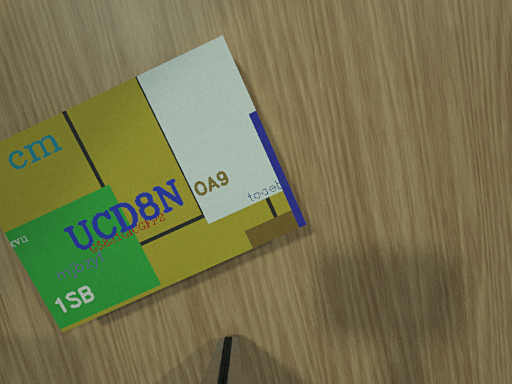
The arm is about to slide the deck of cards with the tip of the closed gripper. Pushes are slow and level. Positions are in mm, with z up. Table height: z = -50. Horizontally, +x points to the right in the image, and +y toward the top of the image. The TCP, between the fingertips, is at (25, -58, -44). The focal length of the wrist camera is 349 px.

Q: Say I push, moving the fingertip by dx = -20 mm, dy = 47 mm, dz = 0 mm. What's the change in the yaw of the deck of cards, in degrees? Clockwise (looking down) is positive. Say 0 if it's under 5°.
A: 0

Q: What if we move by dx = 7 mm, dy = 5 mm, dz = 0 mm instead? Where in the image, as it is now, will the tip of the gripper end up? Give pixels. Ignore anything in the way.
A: (246, 334)

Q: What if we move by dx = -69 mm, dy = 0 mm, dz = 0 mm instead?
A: (58, 346)
